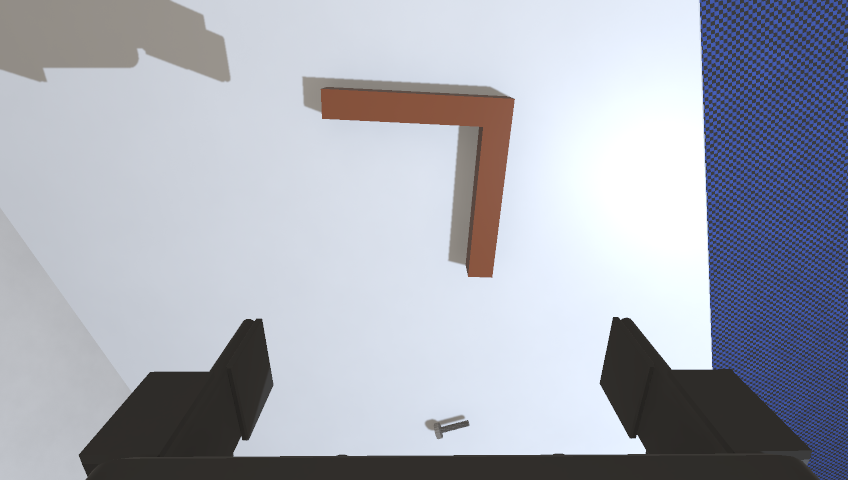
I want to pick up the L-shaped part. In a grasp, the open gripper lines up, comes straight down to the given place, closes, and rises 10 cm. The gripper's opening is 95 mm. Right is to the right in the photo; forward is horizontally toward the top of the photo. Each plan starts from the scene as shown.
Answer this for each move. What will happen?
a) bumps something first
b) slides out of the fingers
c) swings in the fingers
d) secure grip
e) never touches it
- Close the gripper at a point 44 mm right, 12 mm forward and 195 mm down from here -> e
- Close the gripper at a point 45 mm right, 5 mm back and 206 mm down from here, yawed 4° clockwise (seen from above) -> d
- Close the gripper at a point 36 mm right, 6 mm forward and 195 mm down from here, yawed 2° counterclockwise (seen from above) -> e
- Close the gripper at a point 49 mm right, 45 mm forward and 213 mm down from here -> a
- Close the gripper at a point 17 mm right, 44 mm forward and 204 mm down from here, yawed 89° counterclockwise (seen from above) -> d
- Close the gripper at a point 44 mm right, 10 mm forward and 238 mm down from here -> a
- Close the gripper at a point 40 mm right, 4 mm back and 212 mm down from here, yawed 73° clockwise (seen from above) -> a
